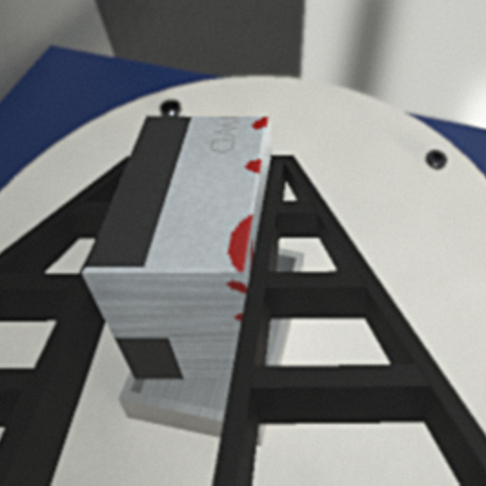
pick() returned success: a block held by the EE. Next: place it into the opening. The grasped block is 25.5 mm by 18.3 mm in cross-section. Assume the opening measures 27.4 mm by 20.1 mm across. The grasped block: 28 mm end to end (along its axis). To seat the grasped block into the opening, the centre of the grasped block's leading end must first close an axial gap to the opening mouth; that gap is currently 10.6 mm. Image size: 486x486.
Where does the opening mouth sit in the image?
[221, 317]
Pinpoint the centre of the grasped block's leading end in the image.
[216, 295]
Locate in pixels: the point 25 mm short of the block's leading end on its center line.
[191, 195]
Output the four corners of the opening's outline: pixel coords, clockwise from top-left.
[194, 237], [296, 257], [255, 418], [130, 391]
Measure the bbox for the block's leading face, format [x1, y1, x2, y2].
[139, 229, 278, 377]
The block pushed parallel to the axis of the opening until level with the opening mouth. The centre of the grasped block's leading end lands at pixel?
[219, 324]
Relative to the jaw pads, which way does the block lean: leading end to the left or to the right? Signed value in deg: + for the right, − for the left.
-1
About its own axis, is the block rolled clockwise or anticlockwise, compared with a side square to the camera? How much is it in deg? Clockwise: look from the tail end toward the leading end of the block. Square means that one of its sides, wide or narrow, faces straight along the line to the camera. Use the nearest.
Clockwise, 23°
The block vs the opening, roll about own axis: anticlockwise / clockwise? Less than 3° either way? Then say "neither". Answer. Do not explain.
Anticlockwise
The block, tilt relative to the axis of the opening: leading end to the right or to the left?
Right
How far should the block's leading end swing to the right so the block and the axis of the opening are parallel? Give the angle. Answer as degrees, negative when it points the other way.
-4
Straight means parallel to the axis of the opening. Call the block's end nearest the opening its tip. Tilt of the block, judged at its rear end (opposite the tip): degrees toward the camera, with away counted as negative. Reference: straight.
-5°
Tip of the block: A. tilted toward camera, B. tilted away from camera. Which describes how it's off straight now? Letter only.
A
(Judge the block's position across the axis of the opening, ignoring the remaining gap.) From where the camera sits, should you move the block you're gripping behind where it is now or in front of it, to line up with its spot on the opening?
Behind
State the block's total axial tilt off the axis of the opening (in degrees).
7°
